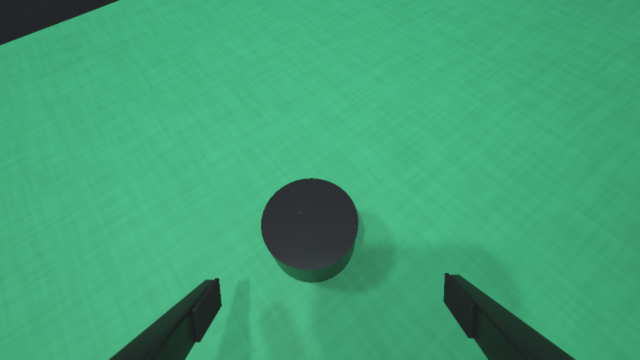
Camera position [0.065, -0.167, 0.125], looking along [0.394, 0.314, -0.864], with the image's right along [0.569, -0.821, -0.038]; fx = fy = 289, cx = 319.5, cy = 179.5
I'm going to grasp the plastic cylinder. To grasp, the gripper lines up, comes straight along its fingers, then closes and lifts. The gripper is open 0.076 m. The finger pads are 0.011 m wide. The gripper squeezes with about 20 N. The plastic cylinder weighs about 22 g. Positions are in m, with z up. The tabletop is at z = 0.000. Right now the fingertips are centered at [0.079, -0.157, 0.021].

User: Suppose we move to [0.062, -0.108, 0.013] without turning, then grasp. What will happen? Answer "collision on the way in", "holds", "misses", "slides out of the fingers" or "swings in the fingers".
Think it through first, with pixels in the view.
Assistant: Open fingertips: [111, 258] and [301, 254]
Their height above the table: 0.013 m
Way in: a finger hits the plastic cylinder at [306, 269].
Answer: collision on the way in
